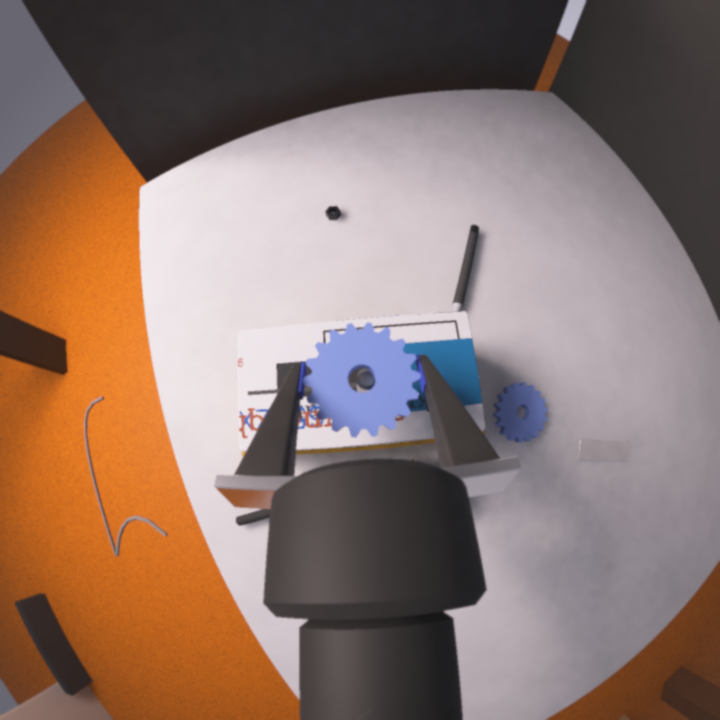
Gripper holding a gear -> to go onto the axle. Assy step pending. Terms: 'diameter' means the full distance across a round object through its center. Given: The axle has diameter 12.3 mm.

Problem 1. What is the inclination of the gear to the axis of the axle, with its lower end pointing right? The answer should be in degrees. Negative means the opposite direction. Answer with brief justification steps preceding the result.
Lower end at (361, 381)
10 mm back along its center line: (361, 378)
If it were straight, that would be at (361, 377)
The difference has a component of 0.0 px right
At about 1.98 px/mm, that's 0.0 / 1.98 = 0.0 mm
Its tail end leans asin(0.0 / 10) = 0° that way
=> 0
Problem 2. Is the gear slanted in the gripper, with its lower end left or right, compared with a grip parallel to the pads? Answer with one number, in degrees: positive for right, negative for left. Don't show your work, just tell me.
0
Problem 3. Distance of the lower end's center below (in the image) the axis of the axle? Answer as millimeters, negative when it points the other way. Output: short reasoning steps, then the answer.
Lower end at (361, 381), axle at (367, 378)
Gap along the axis ≈ 2.1 mm
Pushed straight on, it lands at (361, 381)
Its miss has a component of 3.6 px down in the image
Scale that way ≈ 1.82 px/mm
Offset = 3.6 / 1.82 = 2.0 mm
=> 2.0
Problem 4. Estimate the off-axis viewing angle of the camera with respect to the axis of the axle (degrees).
10
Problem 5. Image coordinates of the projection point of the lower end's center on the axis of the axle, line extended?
(367, 377)
